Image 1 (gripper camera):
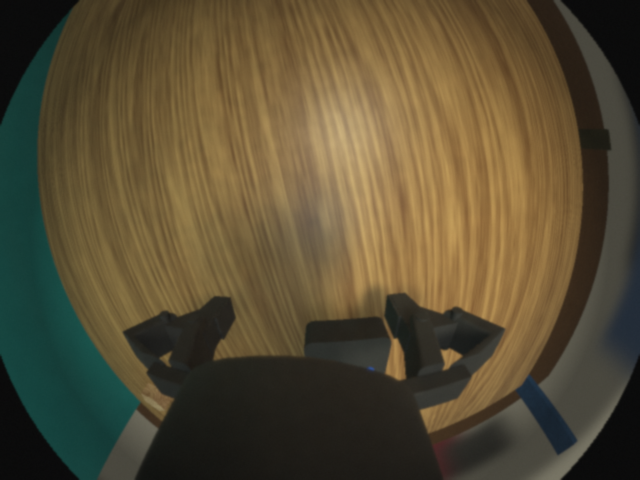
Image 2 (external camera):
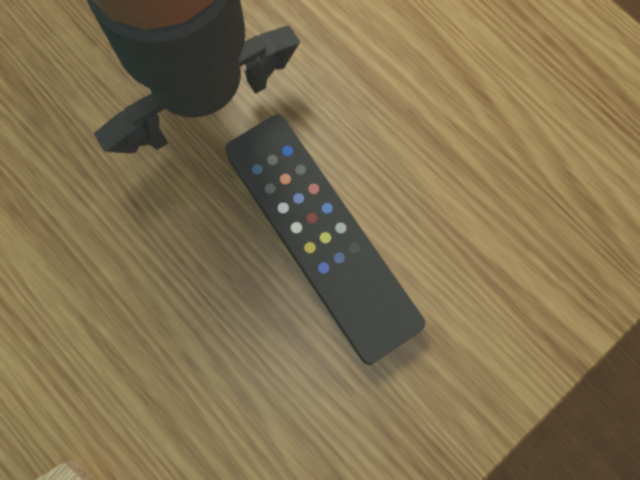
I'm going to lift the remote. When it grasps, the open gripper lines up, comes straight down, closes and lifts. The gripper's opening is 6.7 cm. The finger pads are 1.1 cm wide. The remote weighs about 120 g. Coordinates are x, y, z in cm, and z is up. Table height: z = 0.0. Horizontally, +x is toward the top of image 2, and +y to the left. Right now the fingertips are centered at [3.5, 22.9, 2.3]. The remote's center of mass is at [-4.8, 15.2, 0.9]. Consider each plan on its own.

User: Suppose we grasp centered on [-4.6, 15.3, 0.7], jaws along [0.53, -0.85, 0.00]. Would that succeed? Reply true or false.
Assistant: true

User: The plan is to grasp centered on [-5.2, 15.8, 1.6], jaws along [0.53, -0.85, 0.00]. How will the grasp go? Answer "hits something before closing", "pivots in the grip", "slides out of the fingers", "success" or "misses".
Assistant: success

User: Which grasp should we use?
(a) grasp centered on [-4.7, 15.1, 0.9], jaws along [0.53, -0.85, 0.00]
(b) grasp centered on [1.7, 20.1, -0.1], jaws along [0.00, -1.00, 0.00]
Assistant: (a)

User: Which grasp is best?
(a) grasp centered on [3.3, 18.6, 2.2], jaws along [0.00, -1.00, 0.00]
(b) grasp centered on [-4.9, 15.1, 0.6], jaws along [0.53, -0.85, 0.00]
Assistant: (b)

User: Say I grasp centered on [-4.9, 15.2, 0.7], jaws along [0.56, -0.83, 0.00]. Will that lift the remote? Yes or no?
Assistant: Yes

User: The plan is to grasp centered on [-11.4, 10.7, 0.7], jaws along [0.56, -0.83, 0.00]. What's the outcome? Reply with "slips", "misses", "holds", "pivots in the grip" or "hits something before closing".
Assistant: holds

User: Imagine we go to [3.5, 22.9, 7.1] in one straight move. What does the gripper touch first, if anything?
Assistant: Nothing

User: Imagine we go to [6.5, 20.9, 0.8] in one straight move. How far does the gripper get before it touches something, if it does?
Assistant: All the way

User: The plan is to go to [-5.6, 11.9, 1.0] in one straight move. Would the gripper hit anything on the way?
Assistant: Yes.
